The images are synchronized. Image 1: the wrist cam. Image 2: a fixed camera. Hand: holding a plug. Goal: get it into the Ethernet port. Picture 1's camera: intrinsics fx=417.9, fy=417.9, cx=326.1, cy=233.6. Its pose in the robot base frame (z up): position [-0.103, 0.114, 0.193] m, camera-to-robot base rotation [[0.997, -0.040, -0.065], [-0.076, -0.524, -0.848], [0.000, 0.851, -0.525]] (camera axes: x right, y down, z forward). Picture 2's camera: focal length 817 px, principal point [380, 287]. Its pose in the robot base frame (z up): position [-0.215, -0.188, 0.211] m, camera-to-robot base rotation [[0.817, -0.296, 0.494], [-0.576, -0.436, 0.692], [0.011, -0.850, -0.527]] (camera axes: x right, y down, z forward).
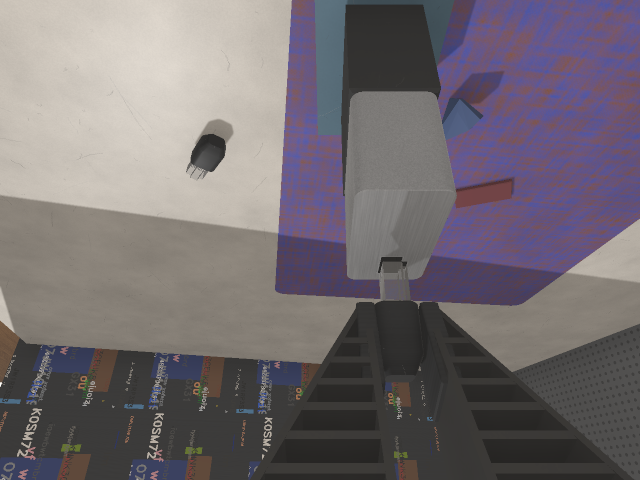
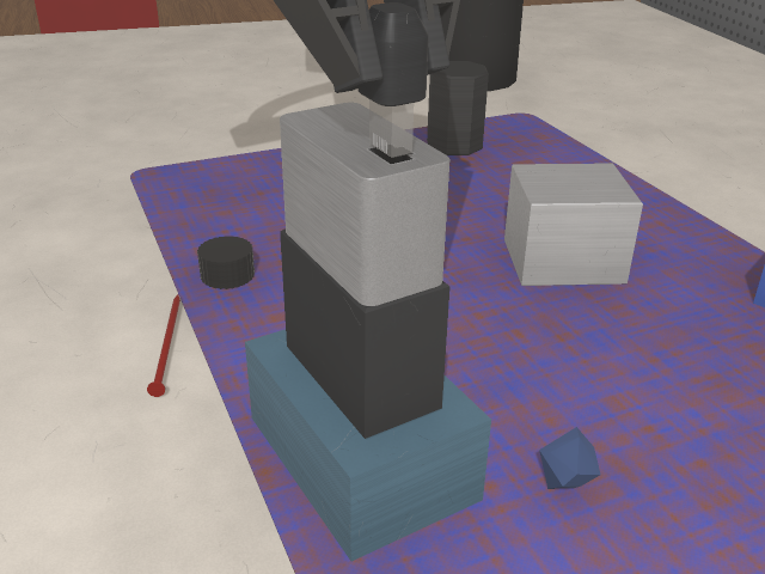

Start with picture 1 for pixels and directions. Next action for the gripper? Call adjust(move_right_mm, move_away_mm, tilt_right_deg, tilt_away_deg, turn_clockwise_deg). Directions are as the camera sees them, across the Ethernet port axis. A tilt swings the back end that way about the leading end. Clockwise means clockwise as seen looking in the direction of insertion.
adjust(0.0, 0.0, 0, 0, 0)
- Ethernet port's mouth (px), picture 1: [389, 265]
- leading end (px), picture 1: [390, 269]
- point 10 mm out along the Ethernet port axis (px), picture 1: [392, 291]
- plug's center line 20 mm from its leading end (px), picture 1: [394, 323]
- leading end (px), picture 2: [390, 148]
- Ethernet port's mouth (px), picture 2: [390, 154]
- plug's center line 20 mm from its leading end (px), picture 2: [391, 76]
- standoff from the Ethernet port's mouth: 2 mm
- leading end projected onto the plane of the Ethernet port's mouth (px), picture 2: [390, 154]
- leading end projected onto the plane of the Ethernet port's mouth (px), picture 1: [389, 265]
